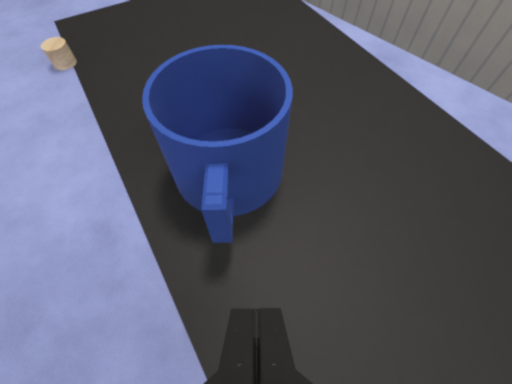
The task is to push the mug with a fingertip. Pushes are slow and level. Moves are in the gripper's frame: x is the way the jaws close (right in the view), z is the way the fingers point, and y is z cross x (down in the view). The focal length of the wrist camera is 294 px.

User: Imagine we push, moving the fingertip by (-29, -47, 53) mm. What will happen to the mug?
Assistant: It slides, and turns clockwise by about 5° (seen from above).
